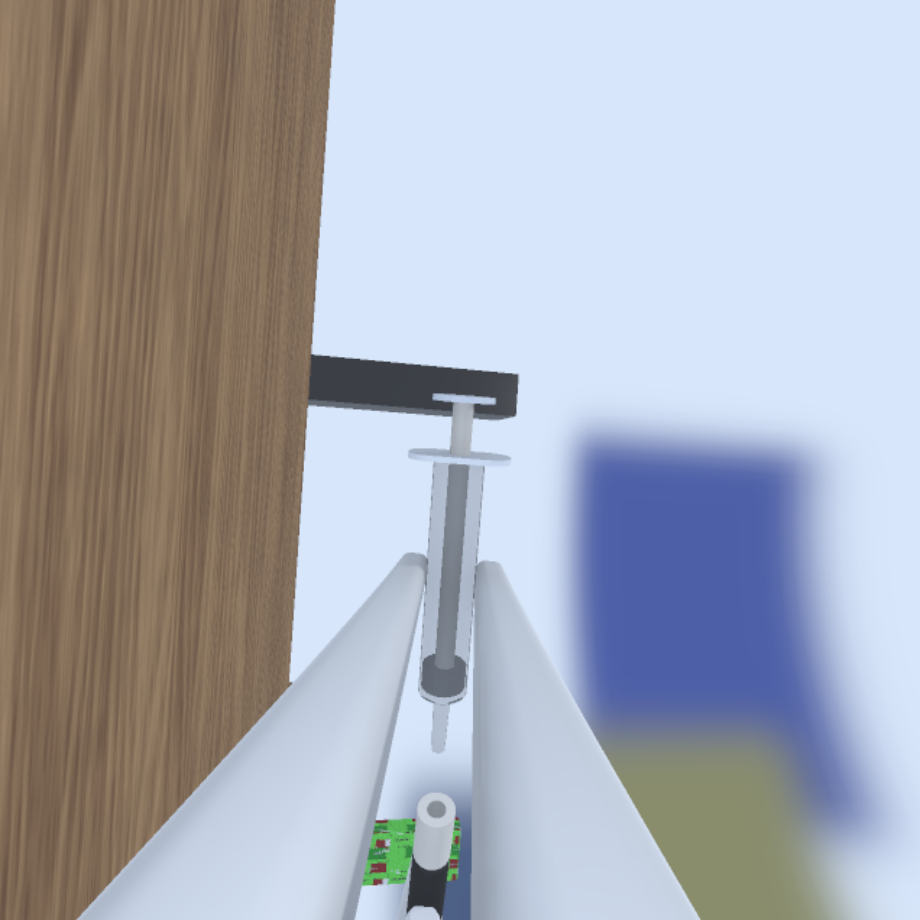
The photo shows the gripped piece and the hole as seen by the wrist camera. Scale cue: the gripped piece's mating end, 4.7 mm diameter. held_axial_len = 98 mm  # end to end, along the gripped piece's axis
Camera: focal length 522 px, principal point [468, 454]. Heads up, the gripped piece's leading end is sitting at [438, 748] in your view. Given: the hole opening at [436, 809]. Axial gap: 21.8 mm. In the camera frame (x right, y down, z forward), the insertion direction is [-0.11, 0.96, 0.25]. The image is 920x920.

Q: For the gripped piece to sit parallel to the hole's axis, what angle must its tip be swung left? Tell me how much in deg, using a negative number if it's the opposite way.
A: +2.1
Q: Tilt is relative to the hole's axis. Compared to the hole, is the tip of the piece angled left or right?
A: Right.
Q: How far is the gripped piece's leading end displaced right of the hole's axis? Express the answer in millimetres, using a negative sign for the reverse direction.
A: -2
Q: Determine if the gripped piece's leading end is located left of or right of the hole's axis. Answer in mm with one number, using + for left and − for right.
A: +2
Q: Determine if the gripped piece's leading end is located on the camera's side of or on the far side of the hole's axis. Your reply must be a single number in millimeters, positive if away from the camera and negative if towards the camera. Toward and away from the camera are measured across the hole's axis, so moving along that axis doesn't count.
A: -1
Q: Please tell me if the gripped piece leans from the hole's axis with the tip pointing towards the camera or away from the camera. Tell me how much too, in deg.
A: towards, 6.9 degrees
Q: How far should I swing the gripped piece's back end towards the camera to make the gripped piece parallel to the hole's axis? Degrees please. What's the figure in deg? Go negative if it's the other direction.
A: +6.9
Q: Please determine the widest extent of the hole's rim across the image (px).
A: 19 px
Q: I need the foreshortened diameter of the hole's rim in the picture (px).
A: 18 px
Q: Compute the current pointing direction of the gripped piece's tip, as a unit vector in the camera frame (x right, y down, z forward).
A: [-0.08, 0.99, 0.13]
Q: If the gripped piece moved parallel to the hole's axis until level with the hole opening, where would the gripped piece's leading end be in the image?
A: [431, 810]
